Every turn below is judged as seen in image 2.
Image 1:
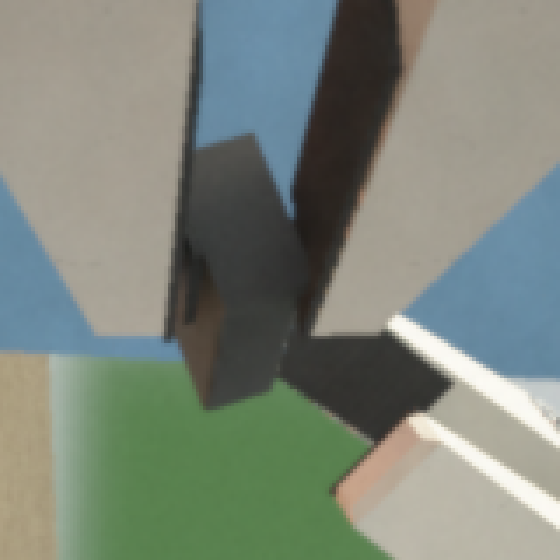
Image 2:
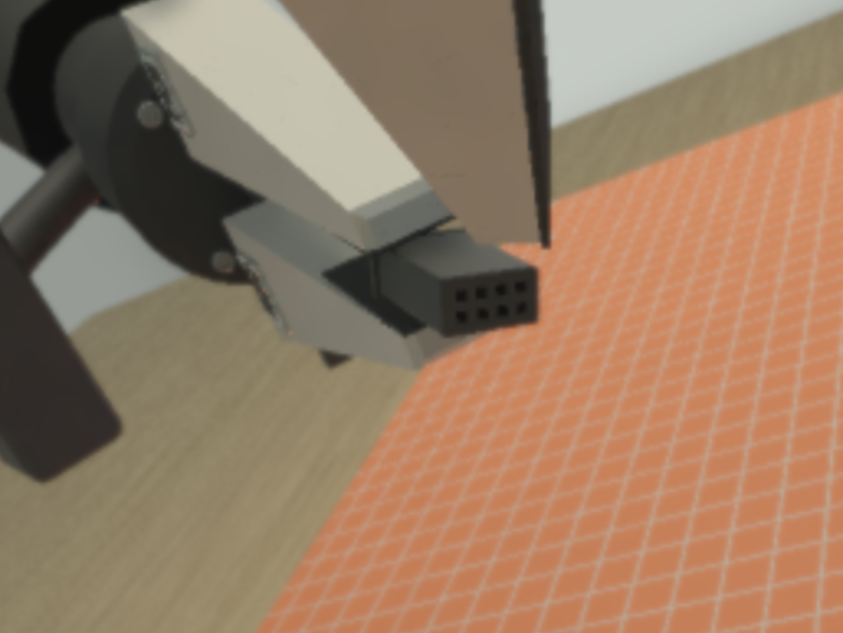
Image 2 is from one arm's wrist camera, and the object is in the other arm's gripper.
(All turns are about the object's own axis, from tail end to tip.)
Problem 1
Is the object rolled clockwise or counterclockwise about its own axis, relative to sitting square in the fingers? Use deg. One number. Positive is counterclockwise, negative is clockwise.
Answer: -18
